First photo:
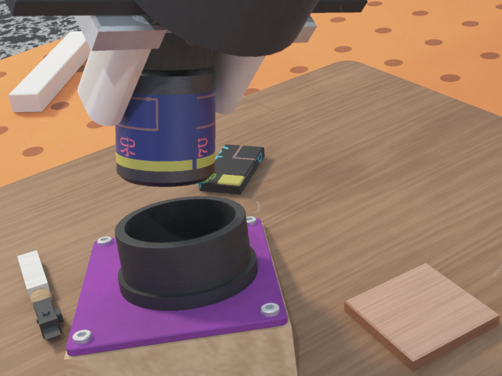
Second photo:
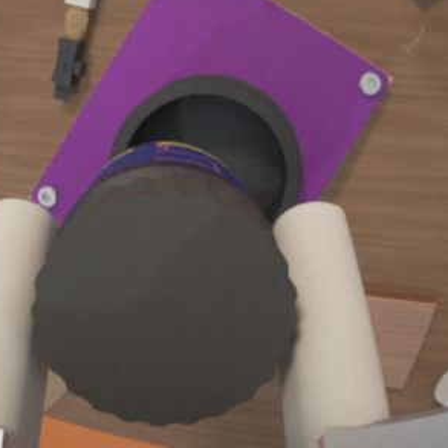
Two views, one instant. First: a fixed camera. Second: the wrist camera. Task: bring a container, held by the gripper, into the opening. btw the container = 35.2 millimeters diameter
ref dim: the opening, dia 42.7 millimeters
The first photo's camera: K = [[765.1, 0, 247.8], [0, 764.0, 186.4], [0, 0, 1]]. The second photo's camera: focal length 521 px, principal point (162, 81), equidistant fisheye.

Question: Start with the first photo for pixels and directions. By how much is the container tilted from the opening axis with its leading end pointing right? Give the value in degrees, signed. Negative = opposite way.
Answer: -8
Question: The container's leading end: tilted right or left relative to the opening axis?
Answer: left
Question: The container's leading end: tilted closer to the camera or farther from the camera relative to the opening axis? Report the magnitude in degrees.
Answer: 3° closer
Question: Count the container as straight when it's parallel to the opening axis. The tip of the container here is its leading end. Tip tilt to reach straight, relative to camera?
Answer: 3° away from the camera.
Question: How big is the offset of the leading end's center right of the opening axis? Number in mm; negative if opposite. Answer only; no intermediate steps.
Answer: -2.6
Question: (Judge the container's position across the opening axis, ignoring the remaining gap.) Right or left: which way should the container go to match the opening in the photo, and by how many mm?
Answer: Right, 2.6 mm
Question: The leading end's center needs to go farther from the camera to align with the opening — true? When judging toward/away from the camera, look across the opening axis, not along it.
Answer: yes
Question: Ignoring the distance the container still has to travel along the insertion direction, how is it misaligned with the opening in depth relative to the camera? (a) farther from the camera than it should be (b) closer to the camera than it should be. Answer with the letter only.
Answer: b
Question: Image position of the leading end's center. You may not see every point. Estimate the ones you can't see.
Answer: (166, 175)
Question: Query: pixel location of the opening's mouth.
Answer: (180, 219)
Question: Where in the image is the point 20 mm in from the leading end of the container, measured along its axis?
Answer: (165, 121)
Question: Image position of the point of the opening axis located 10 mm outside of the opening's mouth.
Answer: (176, 194)
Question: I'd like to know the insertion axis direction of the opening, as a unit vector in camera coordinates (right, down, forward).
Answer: [0.12, 0.94, 0.33]
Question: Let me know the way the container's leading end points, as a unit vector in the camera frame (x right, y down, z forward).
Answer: [-0.02, 0.97, 0.26]
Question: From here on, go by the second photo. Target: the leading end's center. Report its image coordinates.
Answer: (165, 219)
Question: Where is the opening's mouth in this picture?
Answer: (202, 177)
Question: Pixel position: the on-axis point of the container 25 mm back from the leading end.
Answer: (165, 254)
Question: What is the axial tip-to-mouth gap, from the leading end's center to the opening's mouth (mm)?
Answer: 20.9
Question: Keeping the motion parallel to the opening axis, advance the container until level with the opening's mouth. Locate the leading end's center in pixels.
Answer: (177, 200)
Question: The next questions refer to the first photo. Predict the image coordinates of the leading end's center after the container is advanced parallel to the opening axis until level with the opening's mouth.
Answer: (174, 228)
